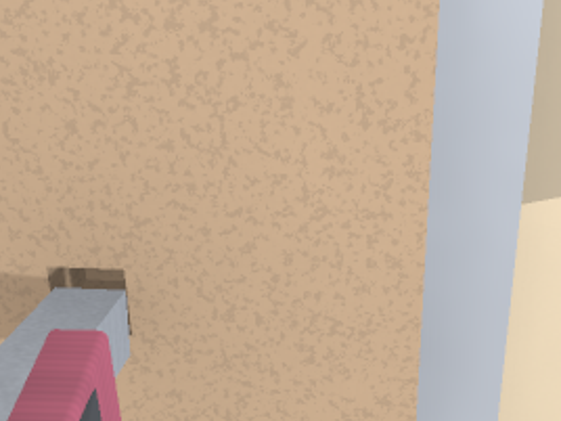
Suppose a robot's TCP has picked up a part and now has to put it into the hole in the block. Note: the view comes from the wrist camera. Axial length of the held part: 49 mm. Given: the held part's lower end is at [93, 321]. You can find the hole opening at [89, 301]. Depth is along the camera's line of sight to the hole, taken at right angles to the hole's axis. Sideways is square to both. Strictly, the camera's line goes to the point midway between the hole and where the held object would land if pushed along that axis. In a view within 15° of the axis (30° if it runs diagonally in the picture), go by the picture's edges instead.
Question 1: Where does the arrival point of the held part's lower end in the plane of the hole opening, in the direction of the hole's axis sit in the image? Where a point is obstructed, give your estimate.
[97, 313]
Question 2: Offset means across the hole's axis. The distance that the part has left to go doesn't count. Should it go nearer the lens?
Yes
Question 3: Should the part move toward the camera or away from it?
toward
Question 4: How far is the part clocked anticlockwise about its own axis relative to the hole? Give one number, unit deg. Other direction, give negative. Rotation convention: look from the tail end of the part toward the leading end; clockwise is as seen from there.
0
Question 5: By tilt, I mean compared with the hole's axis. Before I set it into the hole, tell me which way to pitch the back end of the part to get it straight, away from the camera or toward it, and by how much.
Away from the camera by 7°
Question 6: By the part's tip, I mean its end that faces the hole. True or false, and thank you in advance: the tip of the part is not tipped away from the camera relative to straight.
False
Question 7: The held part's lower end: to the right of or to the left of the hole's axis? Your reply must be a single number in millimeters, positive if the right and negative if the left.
2
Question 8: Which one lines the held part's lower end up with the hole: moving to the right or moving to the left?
Left
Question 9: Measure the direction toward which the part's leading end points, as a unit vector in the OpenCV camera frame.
[0.01, -0.40, 0.92]
